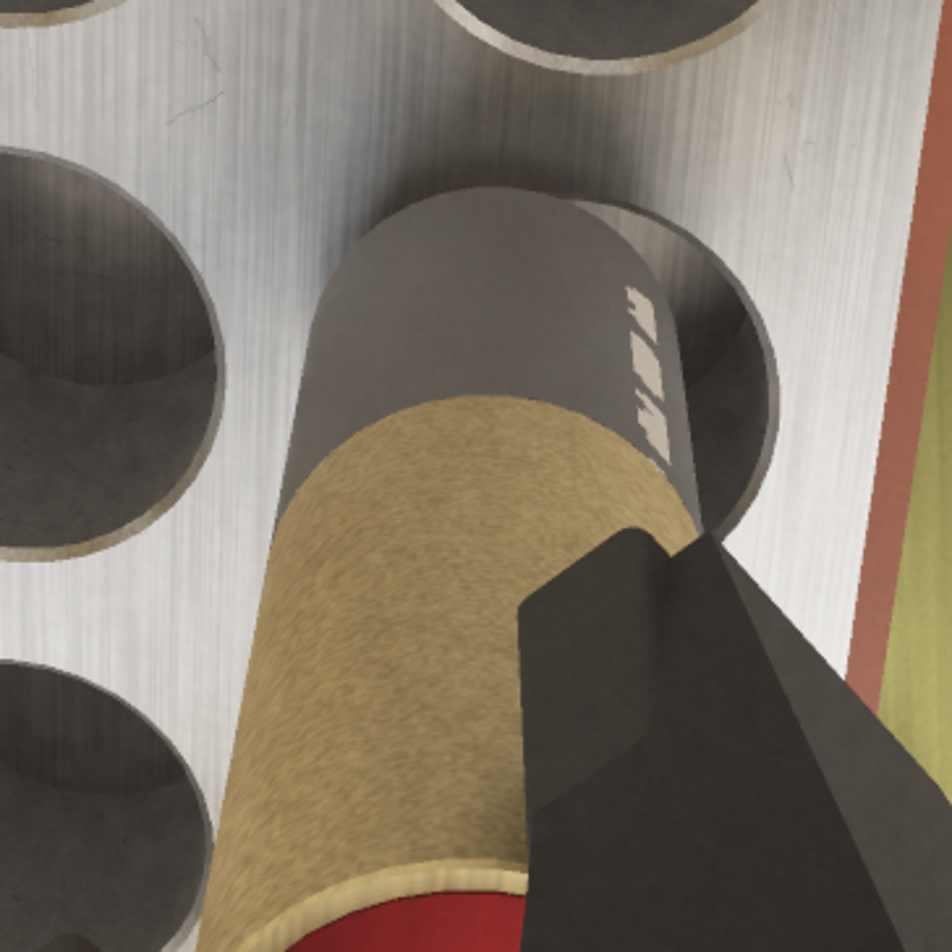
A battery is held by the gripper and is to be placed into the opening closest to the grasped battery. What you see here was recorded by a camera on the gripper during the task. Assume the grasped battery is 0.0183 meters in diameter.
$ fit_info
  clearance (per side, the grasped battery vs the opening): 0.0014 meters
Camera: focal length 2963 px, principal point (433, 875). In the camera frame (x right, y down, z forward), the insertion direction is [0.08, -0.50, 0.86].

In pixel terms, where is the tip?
(492, 367)

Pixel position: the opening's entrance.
(558, 408)

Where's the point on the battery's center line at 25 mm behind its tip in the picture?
(487, 578)

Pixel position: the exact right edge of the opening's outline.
(766, 436)

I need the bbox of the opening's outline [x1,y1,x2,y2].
[351, 203, 769, 598]

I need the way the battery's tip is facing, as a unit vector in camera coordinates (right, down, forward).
[0.03, -0.50, 0.86]

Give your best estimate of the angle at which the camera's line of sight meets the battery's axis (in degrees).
20 degrees

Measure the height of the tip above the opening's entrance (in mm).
2 mm

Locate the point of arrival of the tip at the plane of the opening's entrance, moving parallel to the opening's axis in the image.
(495, 350)

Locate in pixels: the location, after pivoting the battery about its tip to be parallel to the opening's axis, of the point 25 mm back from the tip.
(457, 579)

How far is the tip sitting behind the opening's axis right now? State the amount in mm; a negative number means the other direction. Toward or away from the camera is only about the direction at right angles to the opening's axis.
-3

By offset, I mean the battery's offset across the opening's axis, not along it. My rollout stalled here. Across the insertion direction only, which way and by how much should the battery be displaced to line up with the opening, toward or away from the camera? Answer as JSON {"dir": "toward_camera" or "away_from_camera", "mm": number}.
{"dir": "away_from_camera", "mm": 3}

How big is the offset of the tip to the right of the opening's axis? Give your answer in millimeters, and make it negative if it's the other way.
-4

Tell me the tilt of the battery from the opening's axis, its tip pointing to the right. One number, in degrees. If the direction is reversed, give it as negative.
-3

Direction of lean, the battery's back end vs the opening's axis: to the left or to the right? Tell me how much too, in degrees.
Right, 3 degrees

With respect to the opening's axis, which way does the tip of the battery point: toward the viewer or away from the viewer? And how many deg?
Away, 1 degree
